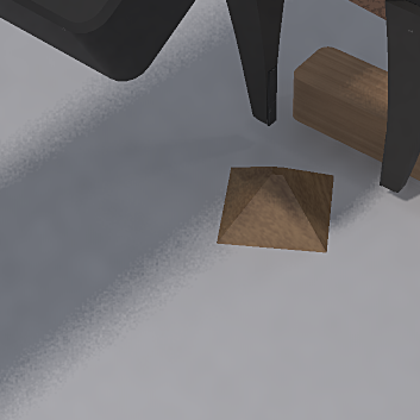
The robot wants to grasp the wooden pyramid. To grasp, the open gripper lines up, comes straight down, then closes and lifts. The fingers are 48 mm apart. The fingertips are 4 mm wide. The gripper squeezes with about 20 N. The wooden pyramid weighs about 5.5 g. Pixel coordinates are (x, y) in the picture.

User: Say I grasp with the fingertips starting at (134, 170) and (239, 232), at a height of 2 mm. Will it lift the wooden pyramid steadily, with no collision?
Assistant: No.
